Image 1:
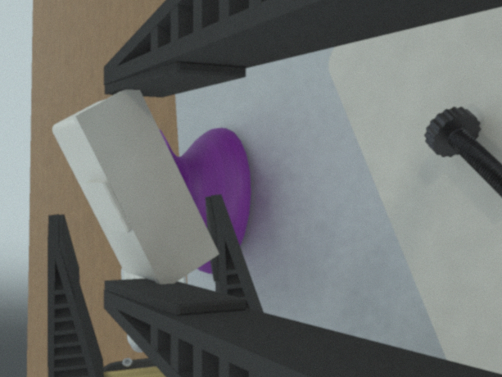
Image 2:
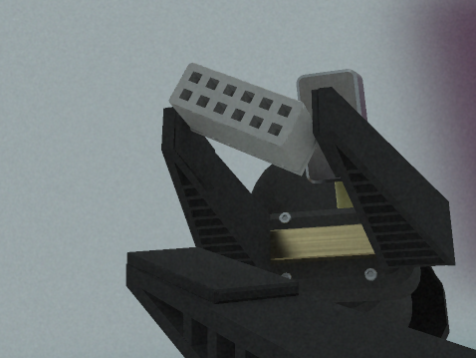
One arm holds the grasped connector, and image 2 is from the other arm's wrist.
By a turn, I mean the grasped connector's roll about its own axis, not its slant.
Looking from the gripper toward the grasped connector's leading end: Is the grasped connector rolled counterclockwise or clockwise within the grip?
Counterclockwise
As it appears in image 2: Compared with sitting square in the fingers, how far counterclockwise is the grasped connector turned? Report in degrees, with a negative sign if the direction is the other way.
-28
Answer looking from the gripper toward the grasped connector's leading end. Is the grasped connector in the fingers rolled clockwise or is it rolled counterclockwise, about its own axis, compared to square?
Counterclockwise
